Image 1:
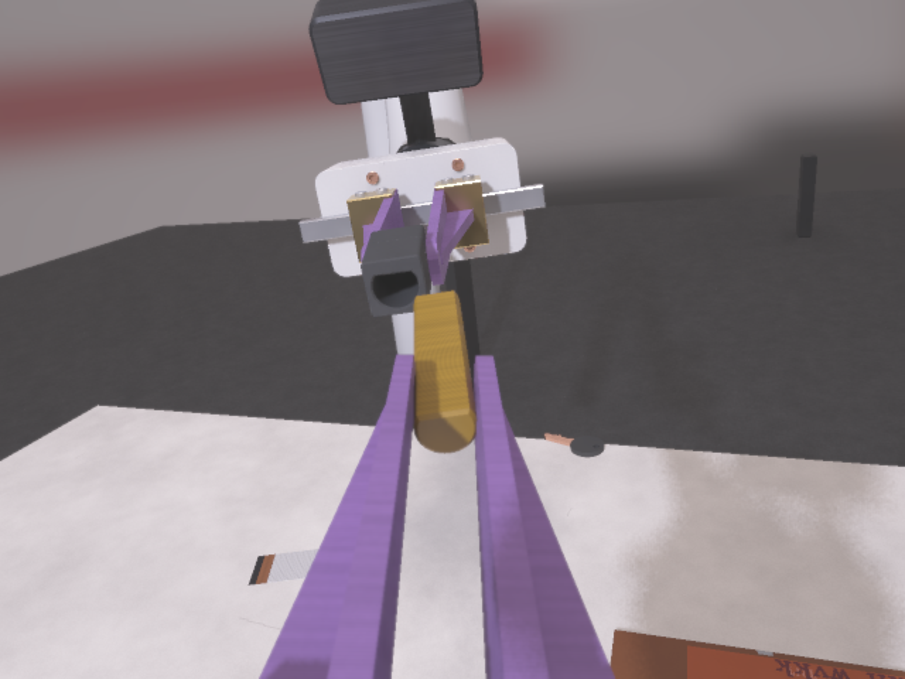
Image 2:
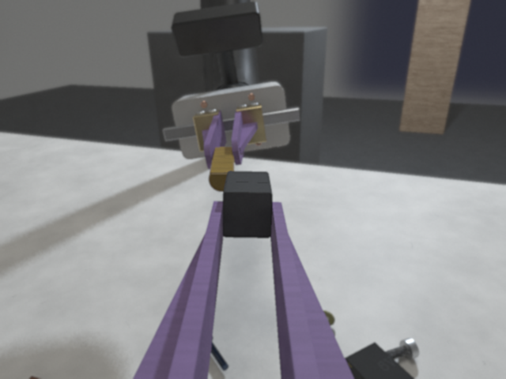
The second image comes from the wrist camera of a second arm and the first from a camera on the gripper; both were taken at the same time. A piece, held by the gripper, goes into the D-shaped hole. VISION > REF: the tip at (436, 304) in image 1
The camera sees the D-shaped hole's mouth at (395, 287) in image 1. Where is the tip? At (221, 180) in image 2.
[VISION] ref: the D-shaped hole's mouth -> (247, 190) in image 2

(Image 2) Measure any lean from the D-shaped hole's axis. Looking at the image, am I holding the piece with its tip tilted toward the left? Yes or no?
No

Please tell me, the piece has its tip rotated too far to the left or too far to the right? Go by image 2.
Too far to the right.

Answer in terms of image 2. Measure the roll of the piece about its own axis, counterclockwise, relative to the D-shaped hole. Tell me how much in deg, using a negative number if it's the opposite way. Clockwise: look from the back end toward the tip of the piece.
-0.8
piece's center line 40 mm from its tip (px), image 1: (443, 398)
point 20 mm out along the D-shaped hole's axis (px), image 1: (389, 323)
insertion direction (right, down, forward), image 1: [-0.01, -0.46, 0.89]
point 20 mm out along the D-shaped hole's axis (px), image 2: (248, 175)
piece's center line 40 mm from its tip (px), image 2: (223, 156)
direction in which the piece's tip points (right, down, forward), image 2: [0.05, 0.31, -0.95]
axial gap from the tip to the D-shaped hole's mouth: 13.1 mm
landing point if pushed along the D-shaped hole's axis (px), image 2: (218, 190)
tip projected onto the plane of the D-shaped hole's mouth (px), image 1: (437, 281)

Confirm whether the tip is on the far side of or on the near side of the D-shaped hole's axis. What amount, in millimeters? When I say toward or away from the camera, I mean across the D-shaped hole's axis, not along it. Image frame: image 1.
near side, 2.7 mm

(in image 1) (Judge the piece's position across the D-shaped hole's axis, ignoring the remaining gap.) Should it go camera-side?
No.
